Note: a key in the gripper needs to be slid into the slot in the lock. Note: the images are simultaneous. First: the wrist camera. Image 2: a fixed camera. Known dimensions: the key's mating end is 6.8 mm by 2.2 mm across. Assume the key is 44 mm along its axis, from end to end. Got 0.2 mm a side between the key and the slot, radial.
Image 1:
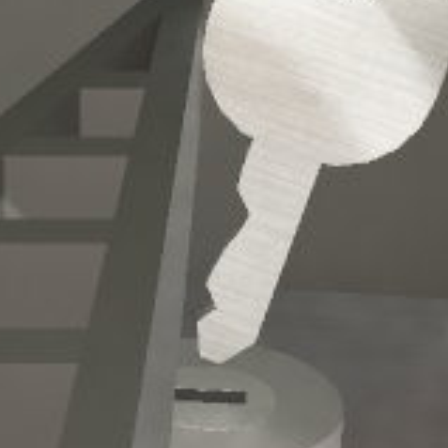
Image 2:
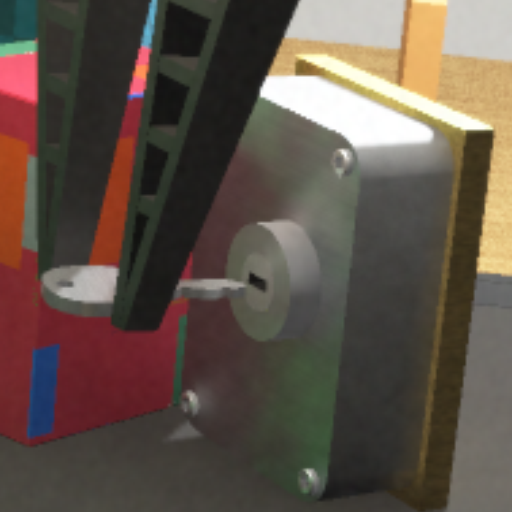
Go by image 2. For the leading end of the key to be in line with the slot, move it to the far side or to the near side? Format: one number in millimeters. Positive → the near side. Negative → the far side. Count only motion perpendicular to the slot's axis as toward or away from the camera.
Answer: 0.4
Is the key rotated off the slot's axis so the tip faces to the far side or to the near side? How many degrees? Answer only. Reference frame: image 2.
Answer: near side, 15 degrees
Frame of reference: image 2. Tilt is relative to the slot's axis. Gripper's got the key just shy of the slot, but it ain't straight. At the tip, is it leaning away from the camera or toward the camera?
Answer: Toward
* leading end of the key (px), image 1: (210, 355)
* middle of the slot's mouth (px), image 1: (208, 396)
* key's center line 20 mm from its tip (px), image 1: (283, 158)
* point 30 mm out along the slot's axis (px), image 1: (231, 81)
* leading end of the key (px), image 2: (244, 289)
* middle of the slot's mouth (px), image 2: (257, 282)
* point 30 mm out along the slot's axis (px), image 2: (136, 294)
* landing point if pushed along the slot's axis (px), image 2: (257, 288)
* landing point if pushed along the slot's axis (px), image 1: (207, 390)
